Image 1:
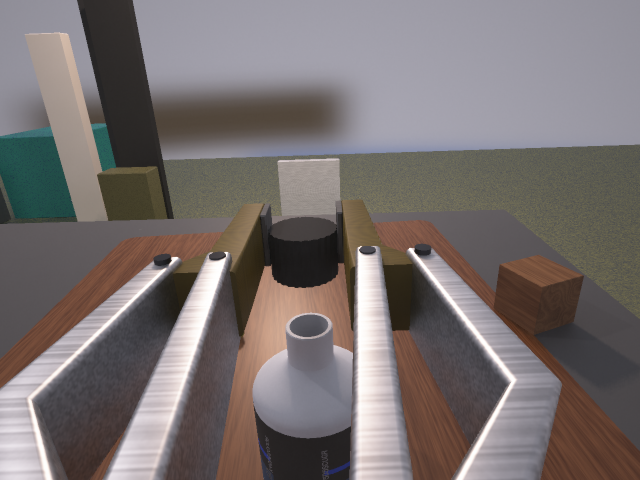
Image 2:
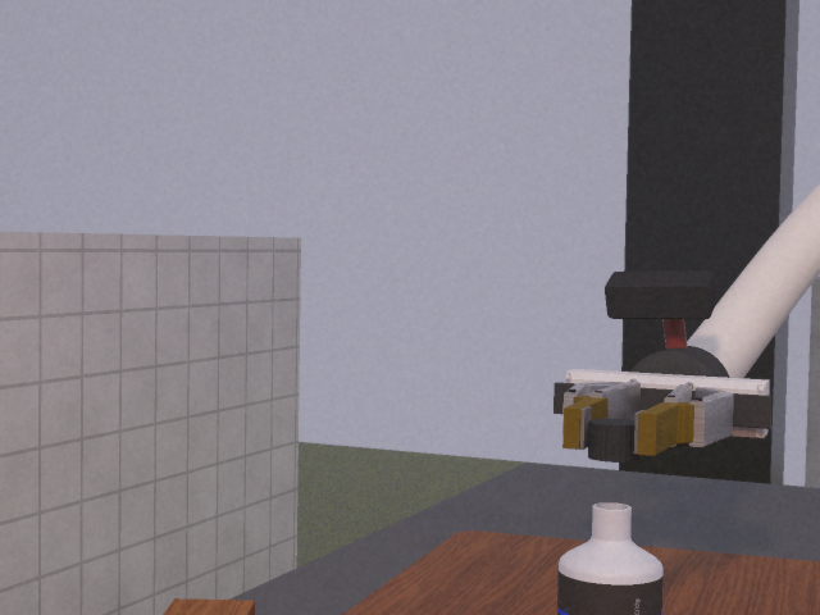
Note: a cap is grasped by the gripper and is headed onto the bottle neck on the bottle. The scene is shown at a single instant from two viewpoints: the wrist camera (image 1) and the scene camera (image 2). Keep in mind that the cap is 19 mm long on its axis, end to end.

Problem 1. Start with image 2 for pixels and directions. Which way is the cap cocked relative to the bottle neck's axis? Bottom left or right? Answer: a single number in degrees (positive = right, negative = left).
0

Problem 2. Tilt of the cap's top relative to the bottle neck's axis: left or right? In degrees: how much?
0°
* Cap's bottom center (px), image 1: [305, 271]
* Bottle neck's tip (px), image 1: [308, 325]
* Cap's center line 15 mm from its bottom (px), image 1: [303, 237]
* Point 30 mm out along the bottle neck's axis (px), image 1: [304, 261]
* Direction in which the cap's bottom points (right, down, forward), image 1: [0.03, 0.93, 0.37]
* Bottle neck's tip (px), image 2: [612, 506]
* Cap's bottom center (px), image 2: [613, 458]
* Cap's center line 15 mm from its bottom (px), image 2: [614, 429]
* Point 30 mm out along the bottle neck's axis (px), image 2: [613, 449]
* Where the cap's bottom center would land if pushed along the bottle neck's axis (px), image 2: [612, 506]
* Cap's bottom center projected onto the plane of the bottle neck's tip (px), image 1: [308, 325]
